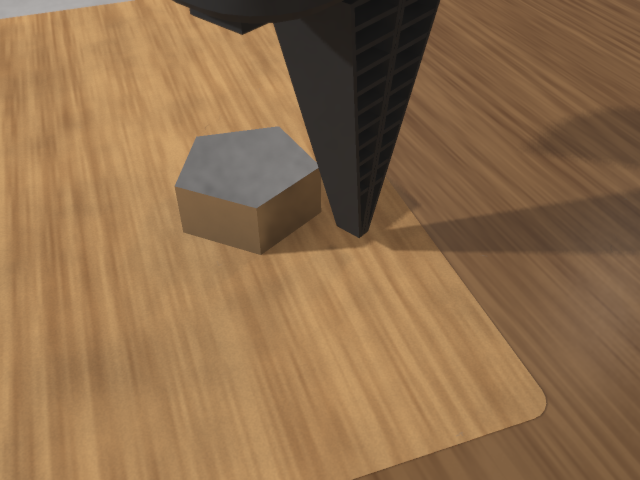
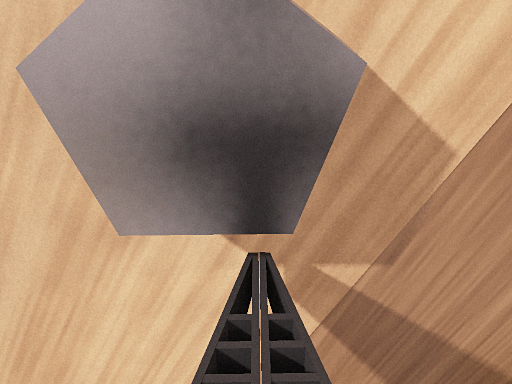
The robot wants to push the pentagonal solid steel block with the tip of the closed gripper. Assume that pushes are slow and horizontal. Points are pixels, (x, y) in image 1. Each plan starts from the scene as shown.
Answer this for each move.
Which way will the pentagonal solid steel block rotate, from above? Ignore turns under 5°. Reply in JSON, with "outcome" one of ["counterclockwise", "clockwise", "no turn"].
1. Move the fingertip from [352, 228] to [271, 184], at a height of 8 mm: {"outcome": "counterclockwise"}
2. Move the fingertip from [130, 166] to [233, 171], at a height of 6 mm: {"outcome": "clockwise"}
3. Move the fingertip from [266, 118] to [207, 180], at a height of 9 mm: {"outcome": "counterclockwise"}
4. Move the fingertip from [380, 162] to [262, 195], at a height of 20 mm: {"outcome": "clockwise"}
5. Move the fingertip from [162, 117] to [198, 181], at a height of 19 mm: {"outcome": "counterclockwise"}
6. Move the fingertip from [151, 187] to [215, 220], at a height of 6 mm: {"outcome": "counterclockwise"}
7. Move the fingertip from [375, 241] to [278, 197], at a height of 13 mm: {"outcome": "no turn"}
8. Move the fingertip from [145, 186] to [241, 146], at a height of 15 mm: {"outcome": "clockwise"}
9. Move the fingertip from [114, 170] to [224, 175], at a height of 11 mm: {"outcome": "clockwise"}
